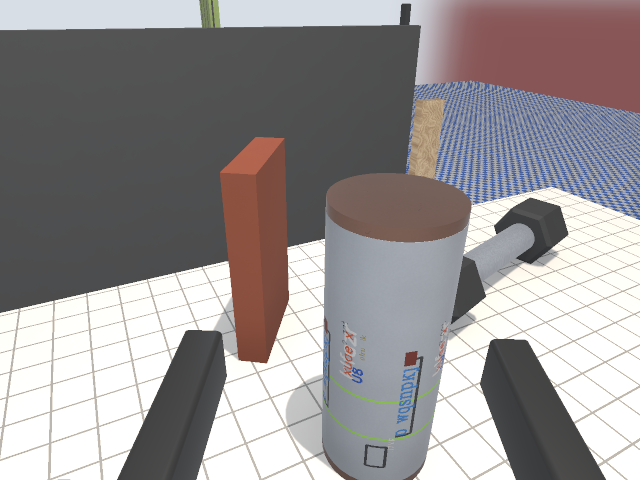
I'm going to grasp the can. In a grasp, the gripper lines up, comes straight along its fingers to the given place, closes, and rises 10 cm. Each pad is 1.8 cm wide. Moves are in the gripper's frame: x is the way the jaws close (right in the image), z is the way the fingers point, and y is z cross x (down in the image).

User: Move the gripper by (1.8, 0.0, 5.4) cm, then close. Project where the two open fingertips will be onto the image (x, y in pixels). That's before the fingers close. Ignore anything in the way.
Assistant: (303, 256) and (490, 261)

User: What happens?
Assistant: It's held firmly, and lifts cleanly.
